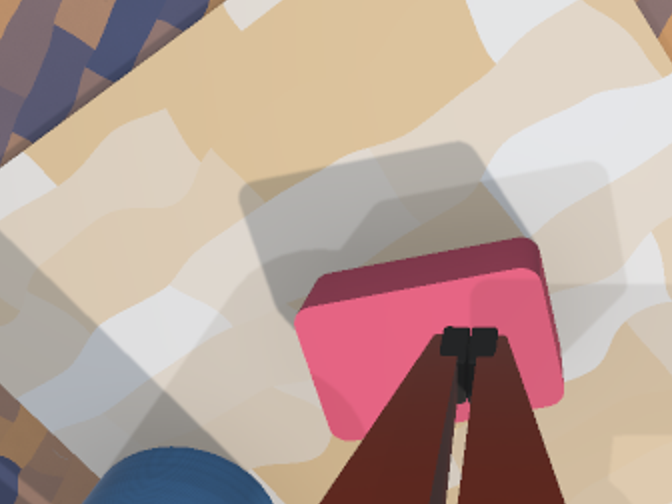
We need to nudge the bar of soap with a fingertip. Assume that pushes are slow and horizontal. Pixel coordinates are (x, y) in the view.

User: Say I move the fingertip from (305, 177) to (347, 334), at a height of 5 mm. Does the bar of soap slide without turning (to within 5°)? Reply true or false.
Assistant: false
